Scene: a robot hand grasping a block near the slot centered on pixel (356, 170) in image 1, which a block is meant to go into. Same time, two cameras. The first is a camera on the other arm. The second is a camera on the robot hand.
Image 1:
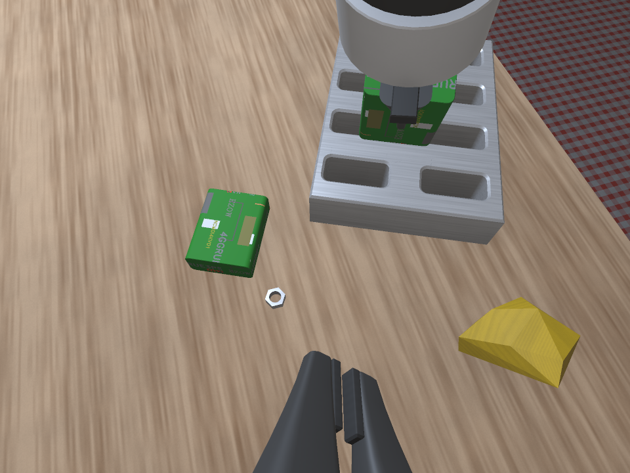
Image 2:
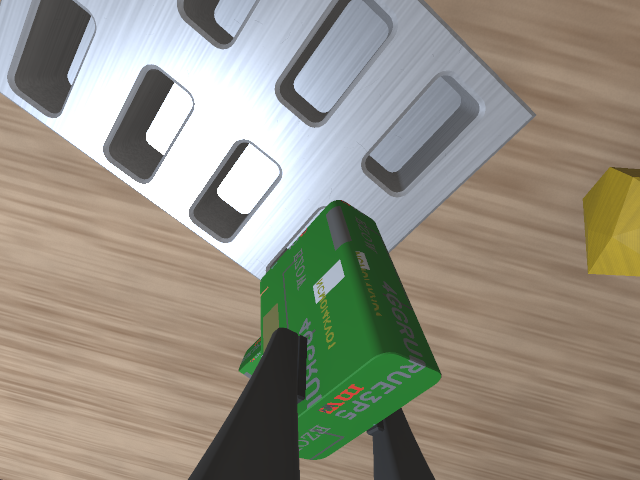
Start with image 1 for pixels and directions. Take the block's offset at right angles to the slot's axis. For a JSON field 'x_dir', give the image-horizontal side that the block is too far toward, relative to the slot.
right
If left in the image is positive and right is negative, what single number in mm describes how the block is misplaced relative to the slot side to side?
-21 mm
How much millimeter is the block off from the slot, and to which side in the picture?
21 mm to the right
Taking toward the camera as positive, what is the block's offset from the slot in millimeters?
-9 mm
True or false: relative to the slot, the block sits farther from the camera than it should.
True
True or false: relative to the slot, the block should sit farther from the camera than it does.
False
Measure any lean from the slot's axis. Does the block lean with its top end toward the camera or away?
toward
